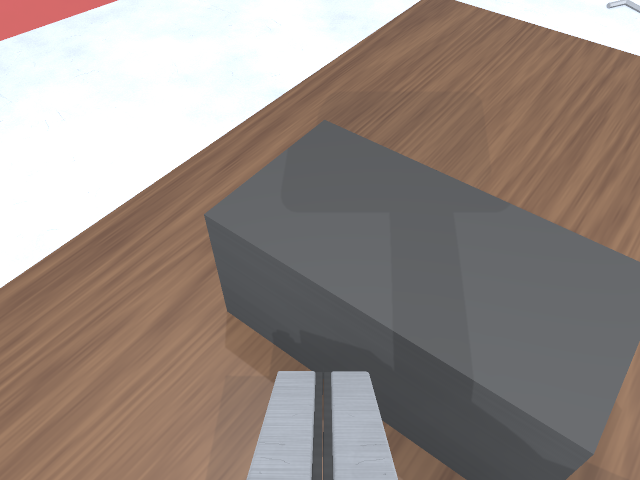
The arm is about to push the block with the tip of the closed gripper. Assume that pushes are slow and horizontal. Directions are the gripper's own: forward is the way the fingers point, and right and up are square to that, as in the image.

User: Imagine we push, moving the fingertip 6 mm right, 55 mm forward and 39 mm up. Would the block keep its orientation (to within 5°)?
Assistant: No
